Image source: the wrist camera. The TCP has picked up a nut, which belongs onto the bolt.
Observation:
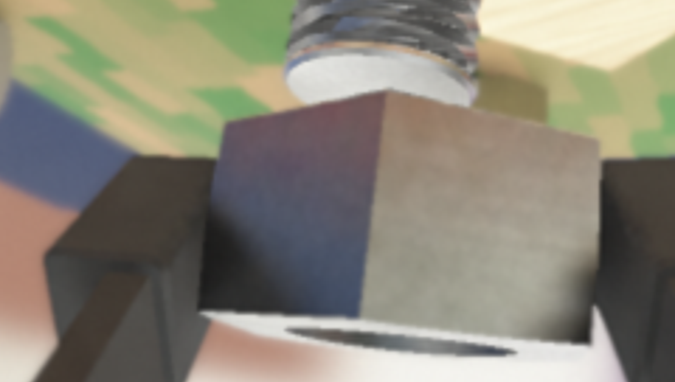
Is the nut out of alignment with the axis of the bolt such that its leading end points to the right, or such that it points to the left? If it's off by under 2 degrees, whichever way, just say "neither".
neither

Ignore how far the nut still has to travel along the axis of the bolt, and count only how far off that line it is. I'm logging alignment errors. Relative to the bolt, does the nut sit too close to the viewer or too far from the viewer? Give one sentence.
It sits too close to the viewer.

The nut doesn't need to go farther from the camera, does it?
Yes, it does.

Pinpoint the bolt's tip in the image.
[377, 93]

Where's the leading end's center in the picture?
[419, 162]

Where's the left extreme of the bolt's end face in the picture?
[287, 83]

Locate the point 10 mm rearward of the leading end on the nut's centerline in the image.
[408, 267]

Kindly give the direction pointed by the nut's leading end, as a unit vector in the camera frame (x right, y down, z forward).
[0.11, -0.88, 0.45]

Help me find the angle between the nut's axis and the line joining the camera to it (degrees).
73 degrees

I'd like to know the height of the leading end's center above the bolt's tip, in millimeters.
7.3 mm

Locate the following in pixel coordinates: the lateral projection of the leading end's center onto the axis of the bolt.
[369, 164]

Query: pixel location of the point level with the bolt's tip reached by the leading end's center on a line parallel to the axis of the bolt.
[426, 90]

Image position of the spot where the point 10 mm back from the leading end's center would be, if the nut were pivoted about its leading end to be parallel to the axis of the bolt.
[408, 267]
